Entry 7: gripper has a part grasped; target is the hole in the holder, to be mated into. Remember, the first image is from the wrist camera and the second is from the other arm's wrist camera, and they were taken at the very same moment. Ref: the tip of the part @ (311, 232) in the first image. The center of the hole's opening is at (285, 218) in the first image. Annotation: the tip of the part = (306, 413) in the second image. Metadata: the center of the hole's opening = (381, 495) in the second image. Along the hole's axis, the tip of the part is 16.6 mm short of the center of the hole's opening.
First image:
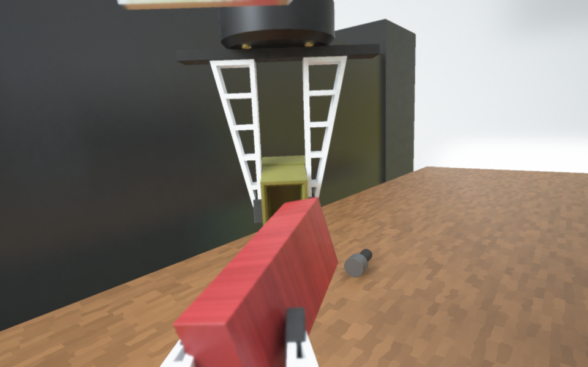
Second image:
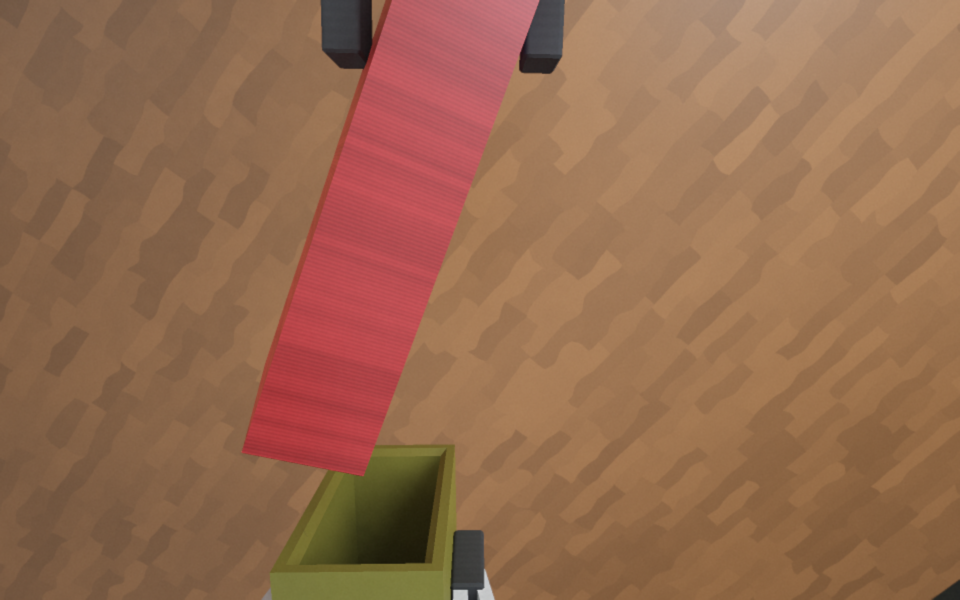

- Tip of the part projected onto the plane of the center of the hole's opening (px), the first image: (309, 219)
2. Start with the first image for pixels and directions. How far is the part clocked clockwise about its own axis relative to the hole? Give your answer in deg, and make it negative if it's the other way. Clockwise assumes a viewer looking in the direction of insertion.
-16
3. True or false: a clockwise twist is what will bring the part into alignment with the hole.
True
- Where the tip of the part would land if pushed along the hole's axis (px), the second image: (312, 492)
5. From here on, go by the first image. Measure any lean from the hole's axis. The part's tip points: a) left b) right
b
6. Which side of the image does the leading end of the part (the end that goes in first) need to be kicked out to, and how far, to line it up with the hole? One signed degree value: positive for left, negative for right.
21°
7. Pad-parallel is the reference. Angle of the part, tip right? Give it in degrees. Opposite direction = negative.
19
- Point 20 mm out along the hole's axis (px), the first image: (285, 234)
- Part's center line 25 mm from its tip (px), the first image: (296, 256)
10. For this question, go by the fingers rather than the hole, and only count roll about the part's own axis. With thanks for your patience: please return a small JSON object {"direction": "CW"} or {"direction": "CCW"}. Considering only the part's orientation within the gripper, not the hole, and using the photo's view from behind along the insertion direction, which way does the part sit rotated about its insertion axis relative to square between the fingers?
{"direction": "CCW"}
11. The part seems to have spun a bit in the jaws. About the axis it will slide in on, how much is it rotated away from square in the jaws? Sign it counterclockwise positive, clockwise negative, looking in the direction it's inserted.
16°
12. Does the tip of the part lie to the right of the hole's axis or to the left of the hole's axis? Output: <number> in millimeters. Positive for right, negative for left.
14.1
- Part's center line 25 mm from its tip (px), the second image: (348, 294)
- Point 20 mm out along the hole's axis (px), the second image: (377, 398)
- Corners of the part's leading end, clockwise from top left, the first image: (284, 202), (318, 196), (338, 262), (305, 265)
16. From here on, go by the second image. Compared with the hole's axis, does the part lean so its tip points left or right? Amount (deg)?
Left, 21°
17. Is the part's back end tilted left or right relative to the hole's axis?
Right
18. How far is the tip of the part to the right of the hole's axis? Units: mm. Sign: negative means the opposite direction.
-13.4
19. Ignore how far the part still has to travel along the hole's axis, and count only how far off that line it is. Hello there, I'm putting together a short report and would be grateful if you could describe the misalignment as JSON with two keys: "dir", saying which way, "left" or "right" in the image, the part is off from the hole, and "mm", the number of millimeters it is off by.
{"dir": "left", "mm": 13.4}
